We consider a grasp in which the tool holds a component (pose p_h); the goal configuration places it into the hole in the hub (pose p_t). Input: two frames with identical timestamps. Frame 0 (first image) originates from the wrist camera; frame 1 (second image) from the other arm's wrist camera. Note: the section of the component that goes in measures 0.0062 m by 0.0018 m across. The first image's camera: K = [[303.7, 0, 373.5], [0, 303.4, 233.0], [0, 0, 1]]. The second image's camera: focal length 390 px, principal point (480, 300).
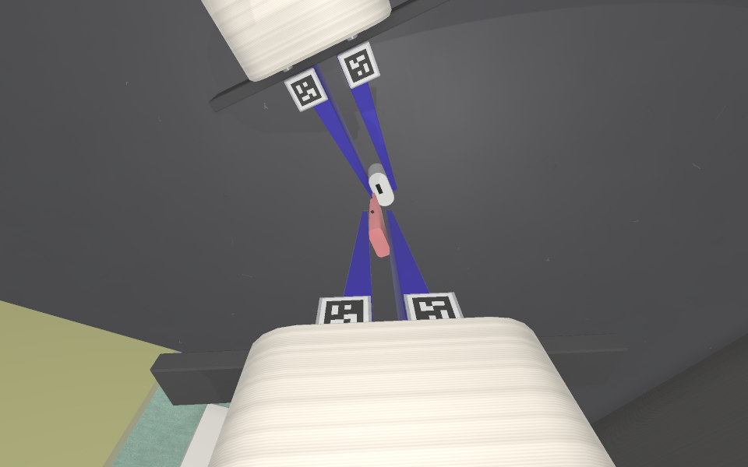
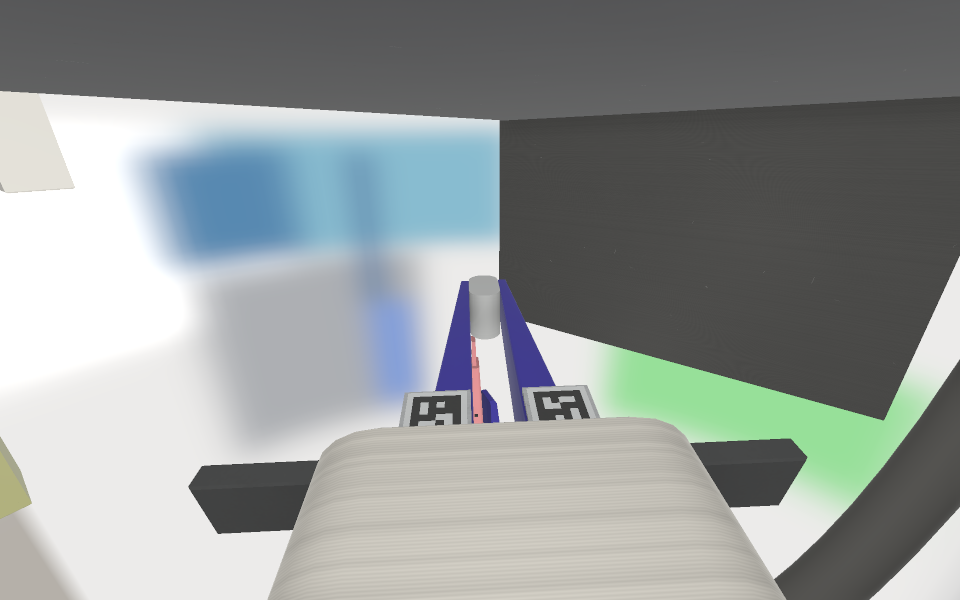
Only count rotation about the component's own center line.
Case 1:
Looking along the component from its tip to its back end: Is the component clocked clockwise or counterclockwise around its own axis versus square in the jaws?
clockwise
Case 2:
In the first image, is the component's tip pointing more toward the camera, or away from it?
away
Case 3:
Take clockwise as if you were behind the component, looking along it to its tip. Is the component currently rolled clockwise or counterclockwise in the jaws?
counterclockwise
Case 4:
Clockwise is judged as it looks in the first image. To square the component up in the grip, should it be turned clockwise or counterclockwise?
clockwise
